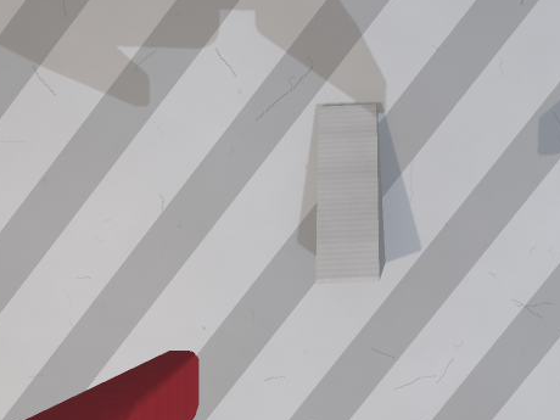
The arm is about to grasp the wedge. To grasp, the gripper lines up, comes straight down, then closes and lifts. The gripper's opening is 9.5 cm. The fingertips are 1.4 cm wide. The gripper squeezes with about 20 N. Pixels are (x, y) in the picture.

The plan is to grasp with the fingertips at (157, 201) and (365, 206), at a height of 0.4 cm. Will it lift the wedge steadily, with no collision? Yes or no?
No
